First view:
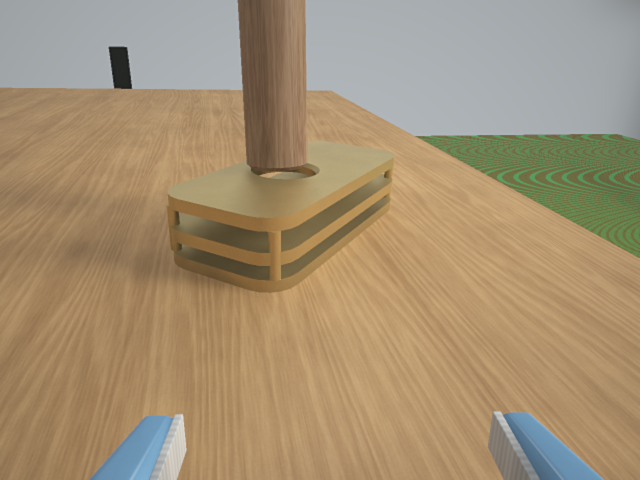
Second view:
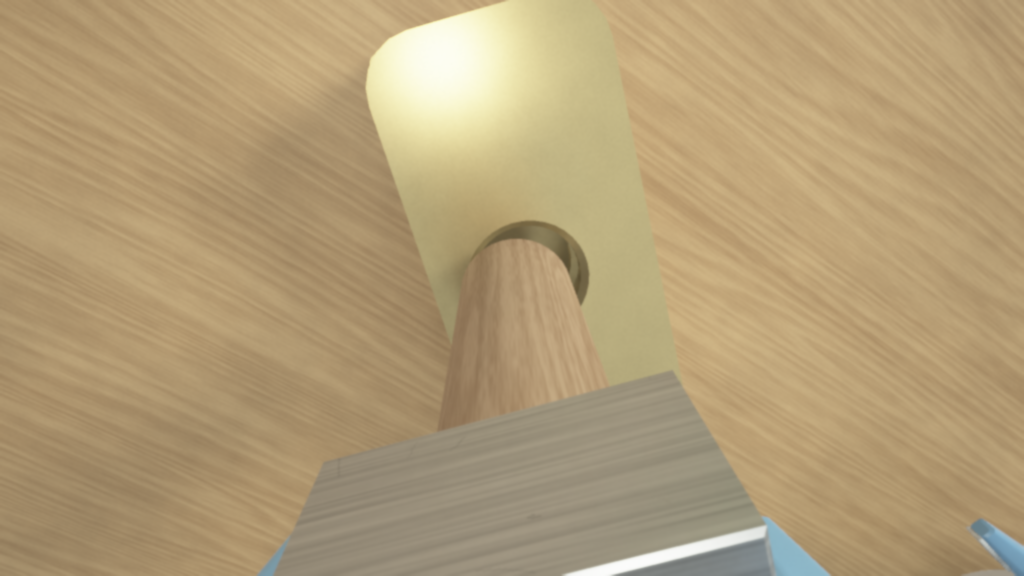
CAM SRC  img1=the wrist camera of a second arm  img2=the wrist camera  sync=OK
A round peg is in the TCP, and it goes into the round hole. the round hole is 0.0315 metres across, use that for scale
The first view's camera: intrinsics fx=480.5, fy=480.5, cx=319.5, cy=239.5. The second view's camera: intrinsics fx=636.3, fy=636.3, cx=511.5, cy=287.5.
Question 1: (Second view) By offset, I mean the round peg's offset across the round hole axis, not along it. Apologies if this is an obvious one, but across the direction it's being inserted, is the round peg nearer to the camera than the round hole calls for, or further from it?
further
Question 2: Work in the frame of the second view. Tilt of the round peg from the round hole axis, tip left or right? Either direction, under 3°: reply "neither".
Right
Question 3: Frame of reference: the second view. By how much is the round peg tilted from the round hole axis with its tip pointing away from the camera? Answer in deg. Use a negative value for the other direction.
3
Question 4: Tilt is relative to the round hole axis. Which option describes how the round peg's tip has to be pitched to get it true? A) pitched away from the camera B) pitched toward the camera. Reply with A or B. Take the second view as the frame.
B
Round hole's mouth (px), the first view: (285, 169)
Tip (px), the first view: (277, 166)
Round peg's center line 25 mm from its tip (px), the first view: (275, 116)
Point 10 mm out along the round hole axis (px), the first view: (285, 150)
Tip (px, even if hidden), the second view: (516, 290)
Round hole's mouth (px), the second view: (528, 280)
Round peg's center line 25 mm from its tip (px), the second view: (519, 322)
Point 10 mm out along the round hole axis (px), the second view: (533, 293)
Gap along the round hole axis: 1.3 mm
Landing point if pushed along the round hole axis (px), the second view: (515, 288)
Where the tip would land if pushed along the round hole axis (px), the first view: (277, 168)
